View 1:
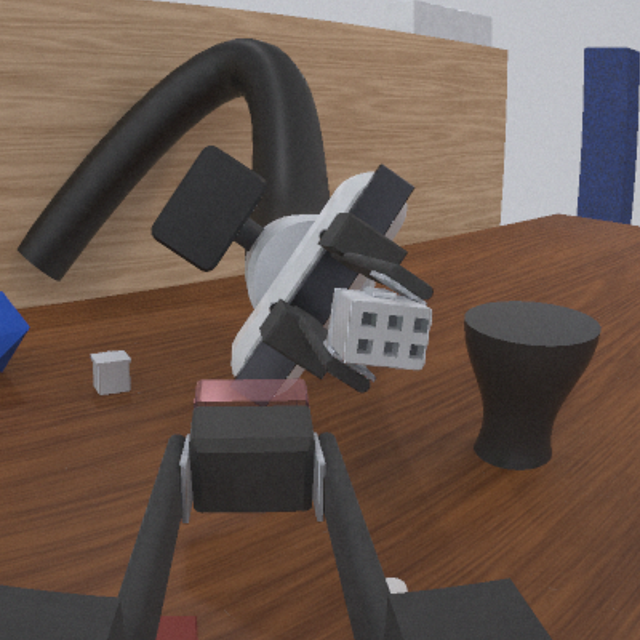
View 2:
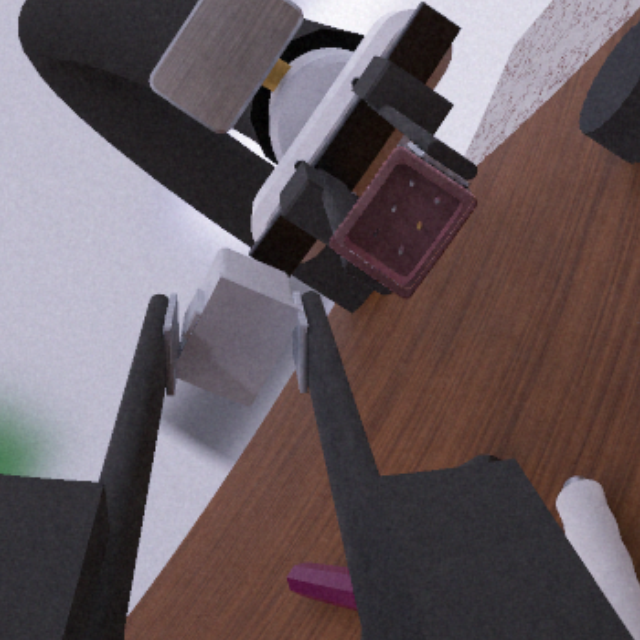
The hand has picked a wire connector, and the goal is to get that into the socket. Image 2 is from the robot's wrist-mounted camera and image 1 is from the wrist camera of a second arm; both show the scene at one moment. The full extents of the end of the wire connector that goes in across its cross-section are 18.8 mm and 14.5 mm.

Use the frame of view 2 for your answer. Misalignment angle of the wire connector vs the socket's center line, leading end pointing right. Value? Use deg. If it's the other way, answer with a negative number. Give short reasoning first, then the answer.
Leading end at (235, 301)
20 mm back along its center line: (235, 344)
If it were straight, that would be at (205, 326)
The difference has a component of 29.5 px right
At about 5.84 px/mm, that's 29.5 / 5.84 = 5.1 mm
Its rear end leans asin(5.1 / 20) = 15° that way, so its leading end points left
Answer: -15
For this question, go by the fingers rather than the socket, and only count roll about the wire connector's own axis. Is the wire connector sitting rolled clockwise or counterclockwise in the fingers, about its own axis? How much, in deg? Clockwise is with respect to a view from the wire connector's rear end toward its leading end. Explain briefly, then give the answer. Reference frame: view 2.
Across its leading end, its midline runs from (200, 286) to (269, 315)
Square in the fingers, that would run from (197, 301) to (273, 300)
So it's rolled about 26° clockwise
Answer: Clockwise, 26°
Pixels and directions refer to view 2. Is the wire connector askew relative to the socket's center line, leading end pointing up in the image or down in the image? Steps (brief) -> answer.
Leading end at (235, 301)
20 mm back along its center line: (235, 344)
If it were straight, that would be at (205, 326)
The difference has a component of 16.8 px down in the image
At about 5.63 px/mm, that's 16.8 / 5.63 = 3.0 mm
Its rear end leans asin(3.0 / 20) = 9° that way, so its leading end points up in the image
Answer: Up
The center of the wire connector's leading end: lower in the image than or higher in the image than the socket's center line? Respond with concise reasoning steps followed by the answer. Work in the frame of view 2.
Leading end at (235, 301), socket at (402, 224)
Gap along the axis ≈ 4.1 mm
Pushed straight in, it lands at (240, 296)
Its miss has a component of 75.3 px down in the image
Scale that way ≈ 5.05 px/mm
Offset = 75.3 / 5.05 = 14.9 mm
Answer: Lower
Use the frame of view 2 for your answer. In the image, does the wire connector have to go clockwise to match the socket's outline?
Yes.
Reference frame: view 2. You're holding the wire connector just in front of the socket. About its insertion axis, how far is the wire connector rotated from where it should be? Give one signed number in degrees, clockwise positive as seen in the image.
-9°
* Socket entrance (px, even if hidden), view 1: (251, 415)
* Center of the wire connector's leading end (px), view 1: (388, 335)
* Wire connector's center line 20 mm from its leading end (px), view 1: (370, 322)
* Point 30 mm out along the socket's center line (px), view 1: (250, 351)
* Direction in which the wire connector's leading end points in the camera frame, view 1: [0.03, -0.07, -1.00]
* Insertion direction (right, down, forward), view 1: [0.01, 0.23, -0.97]
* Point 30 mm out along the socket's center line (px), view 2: (396, 249)
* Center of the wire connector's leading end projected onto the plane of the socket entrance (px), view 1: (392, 344)
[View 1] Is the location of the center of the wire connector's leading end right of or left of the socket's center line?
Right
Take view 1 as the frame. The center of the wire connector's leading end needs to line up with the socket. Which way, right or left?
Left
